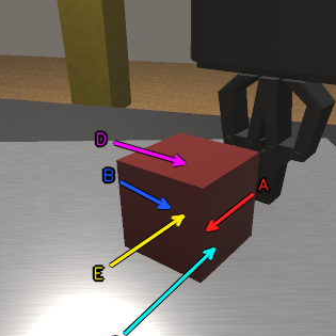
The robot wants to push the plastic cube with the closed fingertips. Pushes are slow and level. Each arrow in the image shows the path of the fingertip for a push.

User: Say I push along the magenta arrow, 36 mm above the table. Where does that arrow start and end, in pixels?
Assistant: From [115, 143] to [183, 162]

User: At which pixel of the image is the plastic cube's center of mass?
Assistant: [189, 201]

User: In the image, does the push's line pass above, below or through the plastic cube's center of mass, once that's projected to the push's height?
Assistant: Above it

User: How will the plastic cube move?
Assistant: It slides, and turns clockwise by about 15° (seen from above).
